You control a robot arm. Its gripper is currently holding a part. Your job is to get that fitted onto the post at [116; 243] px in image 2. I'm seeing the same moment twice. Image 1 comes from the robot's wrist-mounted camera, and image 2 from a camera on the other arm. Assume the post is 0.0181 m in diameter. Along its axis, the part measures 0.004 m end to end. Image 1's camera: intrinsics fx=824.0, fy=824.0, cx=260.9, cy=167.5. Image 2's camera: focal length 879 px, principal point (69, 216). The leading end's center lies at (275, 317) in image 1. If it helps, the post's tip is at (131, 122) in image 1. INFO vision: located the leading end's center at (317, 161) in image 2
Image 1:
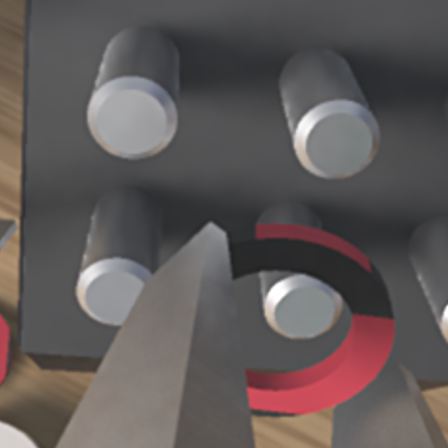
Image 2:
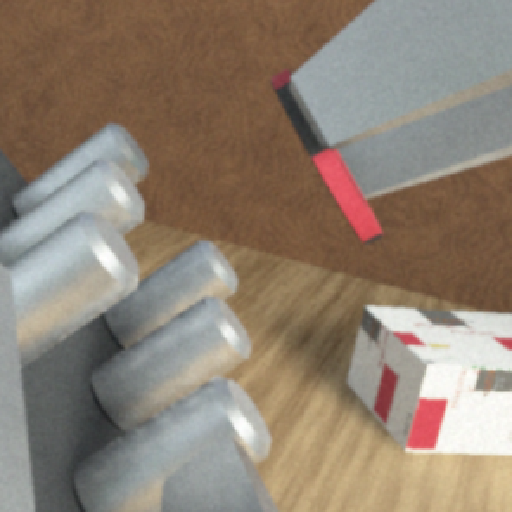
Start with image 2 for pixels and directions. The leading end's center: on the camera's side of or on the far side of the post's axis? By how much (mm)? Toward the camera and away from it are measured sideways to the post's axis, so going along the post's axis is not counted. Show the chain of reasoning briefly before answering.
Image 2: leading end at (317, 161), post at (116, 243)
Image 1: leading end at (275, 317), post at (131, 122)
Let g be the gap along the axis, d the offset away from image 2's camera, and s the offset downward in image 2
s ≈ 9.4 mm
In image 2 it looks 44.5 mm out along the axis: 0.97 g + 0.24 d - 0.01 s = 44.5
In image 1 it looks 29.9 mm across the axis (right is positive): 0.98 d - 0.18 s = 29.9
Solving: g = 38.0 mm, d = 32.2 mm
=> Far side, 32.2 mm
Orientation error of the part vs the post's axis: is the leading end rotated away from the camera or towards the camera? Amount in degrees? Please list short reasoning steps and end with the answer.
If it were straight, the part would be seen about 90° from end-on
It's seen about 88° from end-on
Its back end leans 90 - 88 = 2° towards the camera, so its leading end points away from the camera
=> Away, 2 degrees
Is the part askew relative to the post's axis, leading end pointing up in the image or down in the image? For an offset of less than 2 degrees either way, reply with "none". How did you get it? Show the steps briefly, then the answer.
Leading end at (317, 161)
10 mm back along its center line: (361, 137)
If it were straight, that would be at (358, 133)
The difference has a component of 5.1 px down in the image
At about 4.87 px/mm, that's 5.1 / 4.87 = 1.0 mm
Its back end leans asin(1.0 / 10) = 6° that way, so its leading end points up in the image
=> Up
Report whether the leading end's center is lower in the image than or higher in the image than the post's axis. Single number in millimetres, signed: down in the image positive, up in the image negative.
+9.4
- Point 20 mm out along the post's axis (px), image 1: (124, 166)
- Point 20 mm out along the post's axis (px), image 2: (203, 181)
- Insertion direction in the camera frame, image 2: [-0.78, 0.57, 0.26]
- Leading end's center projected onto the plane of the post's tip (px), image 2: (171, 262)
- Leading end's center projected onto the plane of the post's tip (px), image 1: (259, 210)
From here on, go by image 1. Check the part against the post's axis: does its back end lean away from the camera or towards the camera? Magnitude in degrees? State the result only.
Away, 5 degrees
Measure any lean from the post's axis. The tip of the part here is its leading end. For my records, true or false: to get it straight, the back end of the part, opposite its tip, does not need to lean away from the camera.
True
